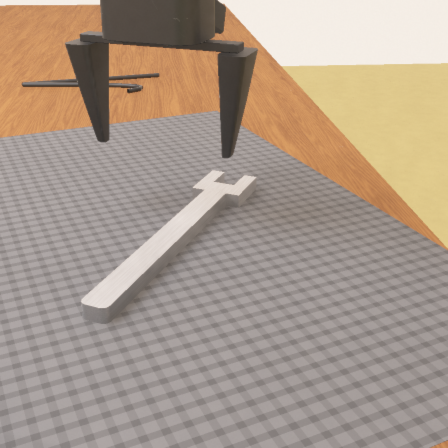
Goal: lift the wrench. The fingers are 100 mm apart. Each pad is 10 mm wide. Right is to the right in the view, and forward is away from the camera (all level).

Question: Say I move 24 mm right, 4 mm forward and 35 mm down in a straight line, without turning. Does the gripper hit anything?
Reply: No.
